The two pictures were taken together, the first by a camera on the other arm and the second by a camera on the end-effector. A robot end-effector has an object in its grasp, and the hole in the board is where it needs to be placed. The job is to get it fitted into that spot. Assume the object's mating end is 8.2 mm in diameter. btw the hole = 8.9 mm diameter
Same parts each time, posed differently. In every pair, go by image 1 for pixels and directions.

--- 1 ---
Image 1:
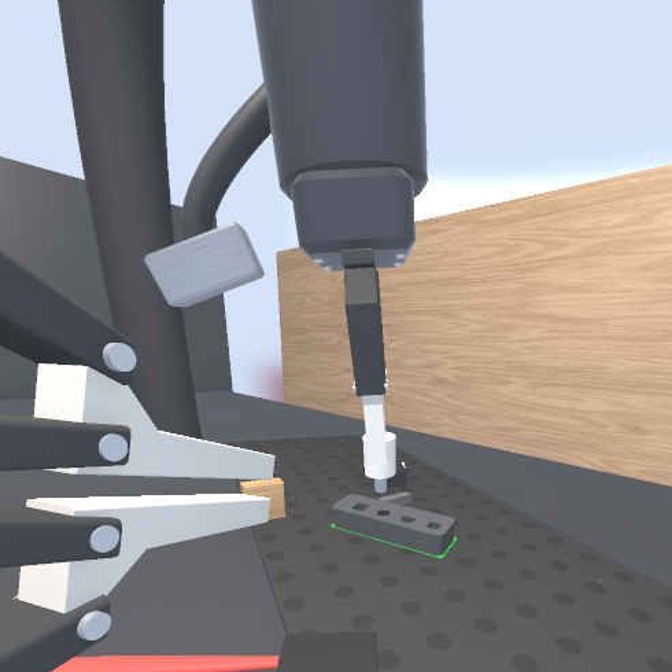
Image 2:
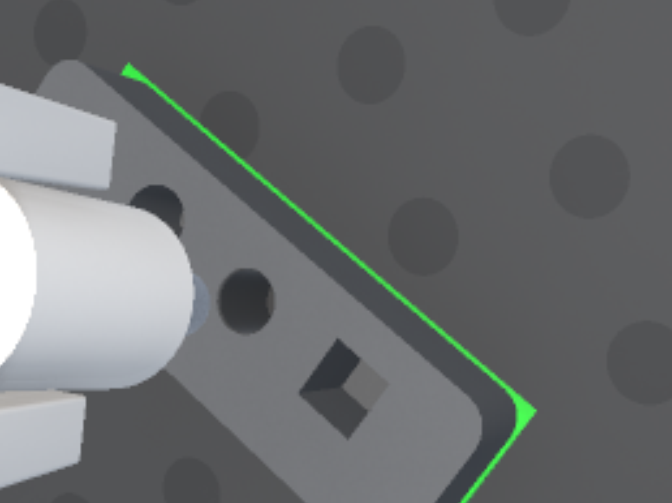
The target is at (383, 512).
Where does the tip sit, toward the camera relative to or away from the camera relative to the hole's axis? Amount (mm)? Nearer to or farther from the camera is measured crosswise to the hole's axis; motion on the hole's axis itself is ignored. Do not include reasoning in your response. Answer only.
0.3 mm away

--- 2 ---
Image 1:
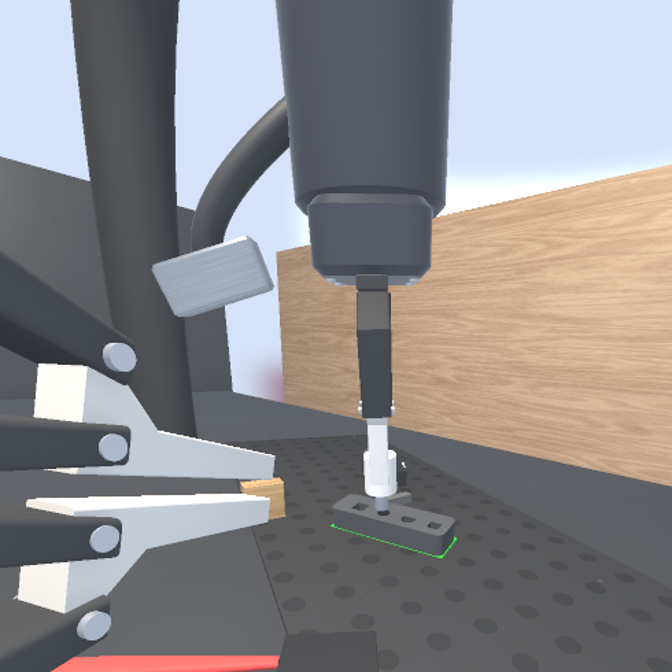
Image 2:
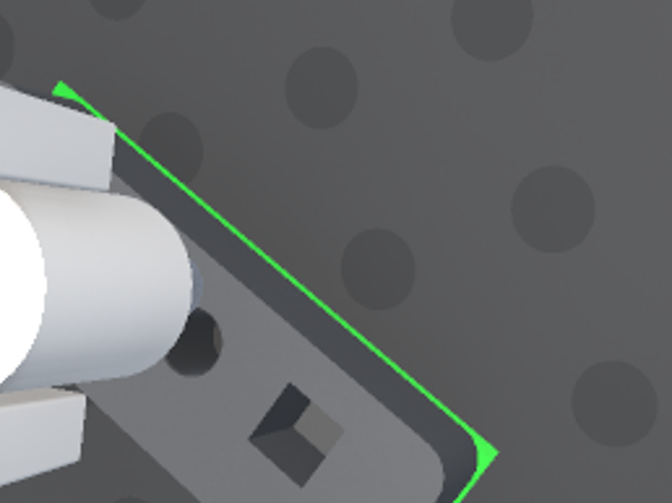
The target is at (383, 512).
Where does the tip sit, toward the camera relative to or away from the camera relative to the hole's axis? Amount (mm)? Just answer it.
7.6 mm toward

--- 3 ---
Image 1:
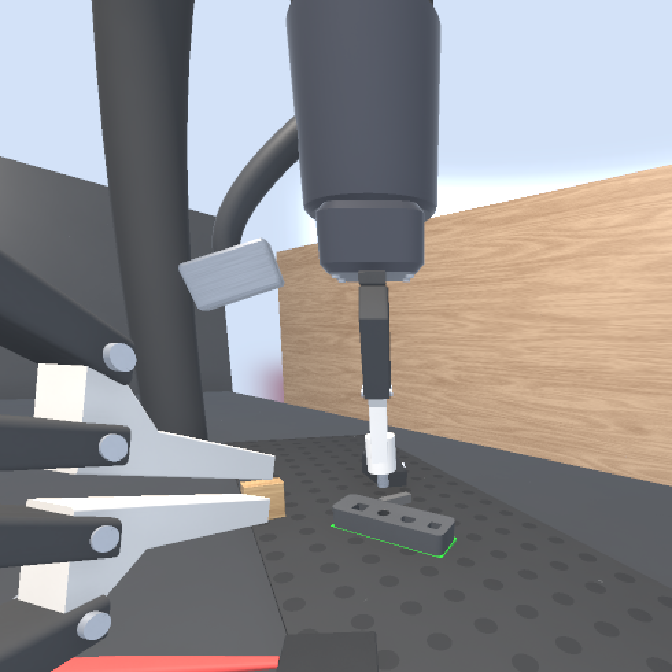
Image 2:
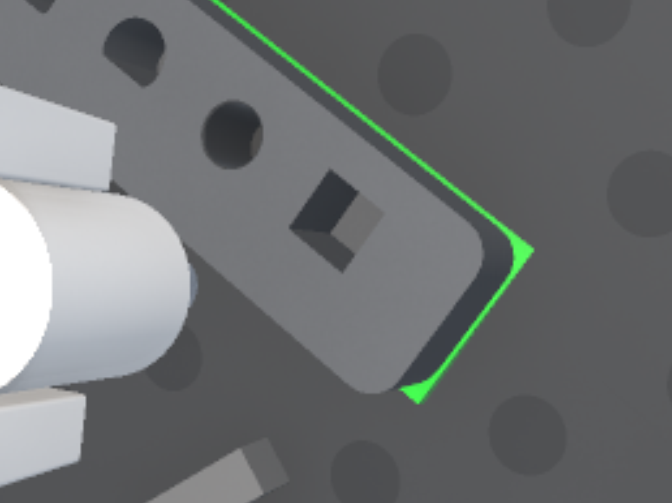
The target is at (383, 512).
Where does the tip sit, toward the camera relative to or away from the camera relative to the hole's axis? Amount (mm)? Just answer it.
20.5 mm away

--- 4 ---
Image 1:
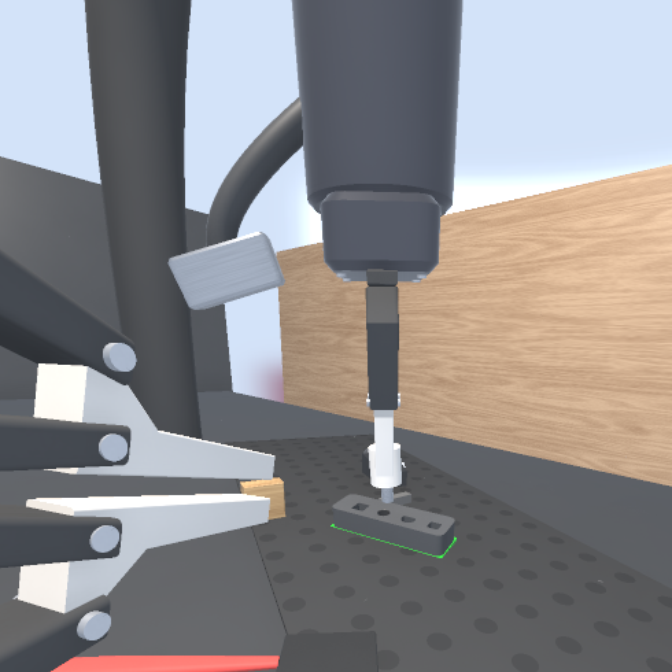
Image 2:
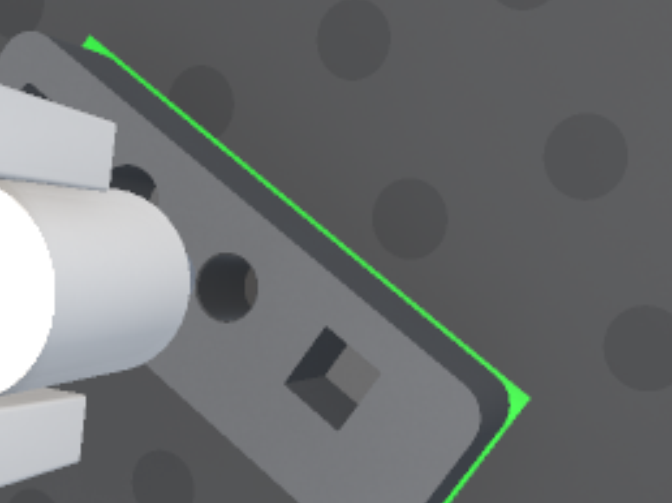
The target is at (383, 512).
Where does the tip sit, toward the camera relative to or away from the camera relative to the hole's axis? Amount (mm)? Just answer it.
1.1 mm toward
